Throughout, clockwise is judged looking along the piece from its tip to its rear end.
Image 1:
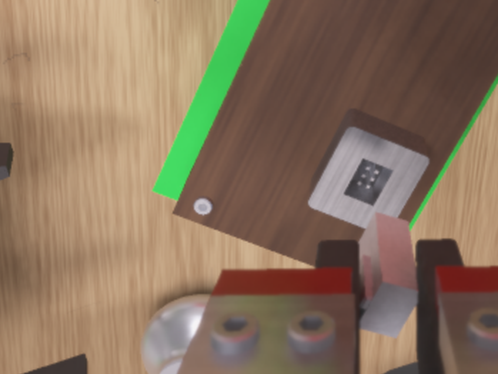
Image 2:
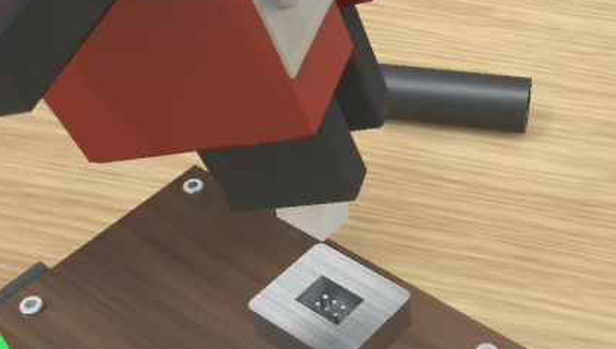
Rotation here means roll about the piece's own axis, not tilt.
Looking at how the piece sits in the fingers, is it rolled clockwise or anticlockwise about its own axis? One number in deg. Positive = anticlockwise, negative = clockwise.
23
